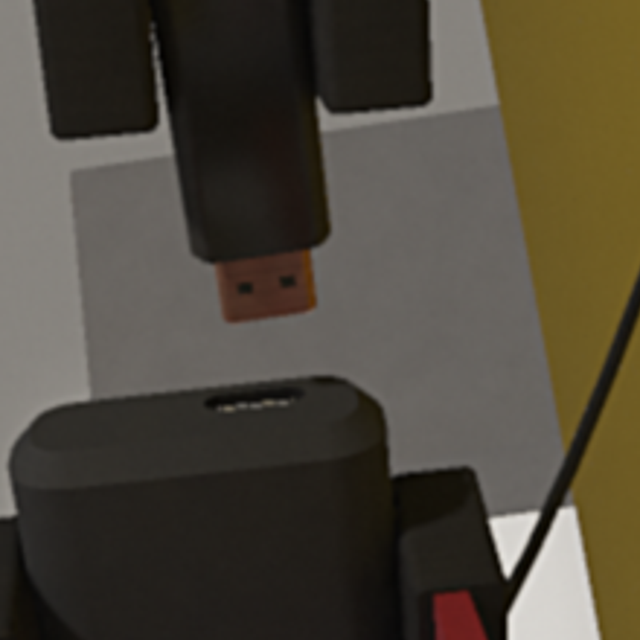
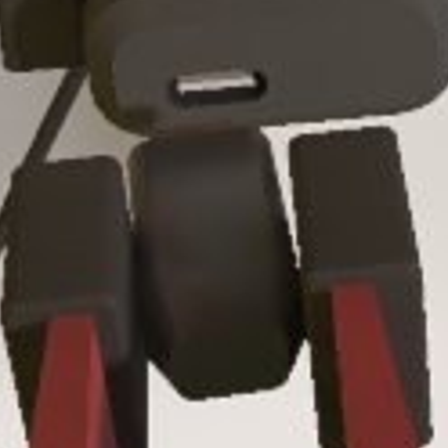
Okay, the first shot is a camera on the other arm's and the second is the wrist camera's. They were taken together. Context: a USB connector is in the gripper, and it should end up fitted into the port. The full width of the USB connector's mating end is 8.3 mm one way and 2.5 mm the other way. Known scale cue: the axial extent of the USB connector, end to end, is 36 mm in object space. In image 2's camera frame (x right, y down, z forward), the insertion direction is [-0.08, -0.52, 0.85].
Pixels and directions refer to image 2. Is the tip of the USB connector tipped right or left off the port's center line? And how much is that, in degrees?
Left, 2°
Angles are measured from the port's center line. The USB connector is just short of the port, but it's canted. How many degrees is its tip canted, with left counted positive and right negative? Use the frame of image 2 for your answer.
+2°
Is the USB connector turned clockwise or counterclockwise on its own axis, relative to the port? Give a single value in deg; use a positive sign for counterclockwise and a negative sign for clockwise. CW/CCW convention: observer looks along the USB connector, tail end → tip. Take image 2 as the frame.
2
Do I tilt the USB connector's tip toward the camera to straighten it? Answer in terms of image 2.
Yes.
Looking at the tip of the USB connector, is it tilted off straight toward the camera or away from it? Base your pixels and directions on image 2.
Away
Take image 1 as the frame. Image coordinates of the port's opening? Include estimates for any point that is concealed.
[254, 398]
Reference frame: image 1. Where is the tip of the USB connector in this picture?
[270, 313]
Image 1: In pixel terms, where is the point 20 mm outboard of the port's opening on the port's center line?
[229, 177]
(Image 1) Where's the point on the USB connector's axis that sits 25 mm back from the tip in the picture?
[230, 25]
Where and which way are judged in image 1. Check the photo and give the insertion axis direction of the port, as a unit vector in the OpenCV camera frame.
[0.10, 0.87, 0.47]
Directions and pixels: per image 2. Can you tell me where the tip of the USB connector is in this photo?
[196, 136]
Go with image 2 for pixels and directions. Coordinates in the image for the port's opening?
[217, 88]
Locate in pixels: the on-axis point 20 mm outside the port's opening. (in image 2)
[229, 211]
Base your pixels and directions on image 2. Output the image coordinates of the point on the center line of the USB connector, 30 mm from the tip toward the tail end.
[223, 317]
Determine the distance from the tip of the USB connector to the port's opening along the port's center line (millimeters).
7.7 mm
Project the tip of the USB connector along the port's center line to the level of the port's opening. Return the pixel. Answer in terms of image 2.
[192, 91]
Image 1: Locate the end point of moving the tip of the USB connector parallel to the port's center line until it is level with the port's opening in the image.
[278, 395]
